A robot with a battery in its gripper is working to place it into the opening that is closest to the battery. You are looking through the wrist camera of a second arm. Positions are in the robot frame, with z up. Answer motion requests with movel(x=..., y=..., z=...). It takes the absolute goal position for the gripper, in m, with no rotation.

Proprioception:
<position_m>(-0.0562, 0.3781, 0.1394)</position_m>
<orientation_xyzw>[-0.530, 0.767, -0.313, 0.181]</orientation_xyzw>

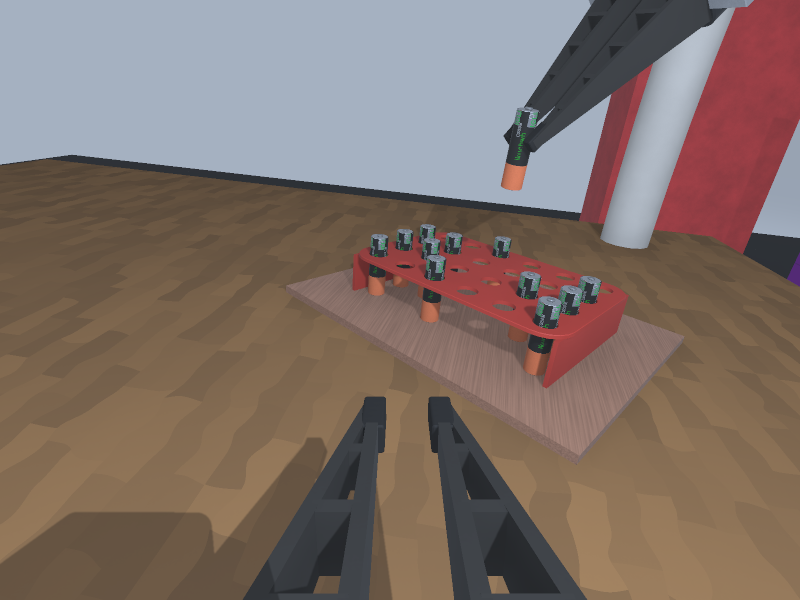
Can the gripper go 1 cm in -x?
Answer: movel(x=-0.0662, y=0.3781, z=0.1394)
